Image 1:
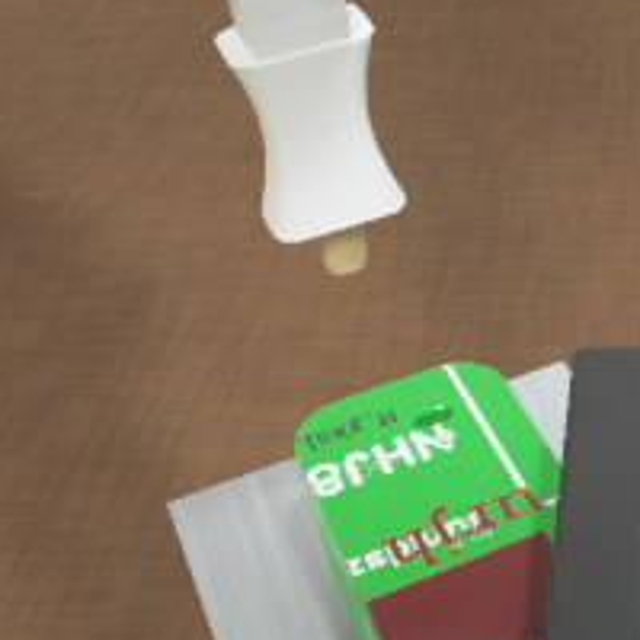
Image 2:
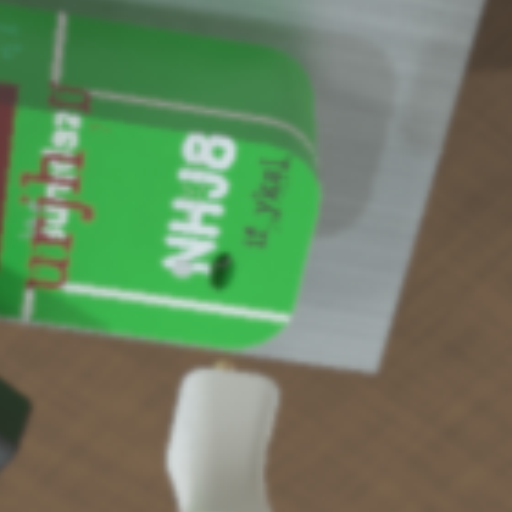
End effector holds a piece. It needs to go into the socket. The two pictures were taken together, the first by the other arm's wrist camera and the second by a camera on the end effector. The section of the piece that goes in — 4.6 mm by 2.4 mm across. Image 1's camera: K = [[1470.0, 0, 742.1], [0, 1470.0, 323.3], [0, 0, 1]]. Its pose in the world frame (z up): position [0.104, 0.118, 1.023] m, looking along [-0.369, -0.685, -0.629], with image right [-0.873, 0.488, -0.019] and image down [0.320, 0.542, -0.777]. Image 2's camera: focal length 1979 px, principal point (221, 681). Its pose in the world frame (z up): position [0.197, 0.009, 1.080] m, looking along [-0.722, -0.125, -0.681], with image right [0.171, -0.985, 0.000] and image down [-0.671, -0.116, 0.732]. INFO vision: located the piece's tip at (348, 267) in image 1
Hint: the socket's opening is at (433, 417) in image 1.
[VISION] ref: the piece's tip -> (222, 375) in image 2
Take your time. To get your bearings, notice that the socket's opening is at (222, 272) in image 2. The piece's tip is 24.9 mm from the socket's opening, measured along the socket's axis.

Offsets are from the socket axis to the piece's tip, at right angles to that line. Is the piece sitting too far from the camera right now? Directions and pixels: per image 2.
No
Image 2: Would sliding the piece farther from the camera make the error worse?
No
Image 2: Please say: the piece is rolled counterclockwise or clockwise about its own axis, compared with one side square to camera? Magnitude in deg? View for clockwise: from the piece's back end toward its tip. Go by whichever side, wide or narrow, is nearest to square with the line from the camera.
10° clockwise
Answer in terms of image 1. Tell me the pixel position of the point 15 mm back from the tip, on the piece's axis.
(320, 146)
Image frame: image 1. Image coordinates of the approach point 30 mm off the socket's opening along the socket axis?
(390, 207)
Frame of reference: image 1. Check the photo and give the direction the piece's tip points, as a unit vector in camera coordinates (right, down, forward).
[0.02, 0.78, 0.63]
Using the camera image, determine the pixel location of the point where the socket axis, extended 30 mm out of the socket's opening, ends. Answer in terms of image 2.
(222, 458)
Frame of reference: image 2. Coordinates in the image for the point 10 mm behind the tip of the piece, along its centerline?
(222, 444)
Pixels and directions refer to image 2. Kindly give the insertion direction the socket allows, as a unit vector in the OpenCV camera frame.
[0.00, -0.73, 0.68]
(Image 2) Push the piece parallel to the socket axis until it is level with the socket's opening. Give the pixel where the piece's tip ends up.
(222, 224)
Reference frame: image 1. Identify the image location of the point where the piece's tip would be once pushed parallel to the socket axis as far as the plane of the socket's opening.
(388, 439)
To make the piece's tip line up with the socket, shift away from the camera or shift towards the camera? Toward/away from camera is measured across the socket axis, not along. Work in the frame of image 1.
Away
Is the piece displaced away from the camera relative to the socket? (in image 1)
No
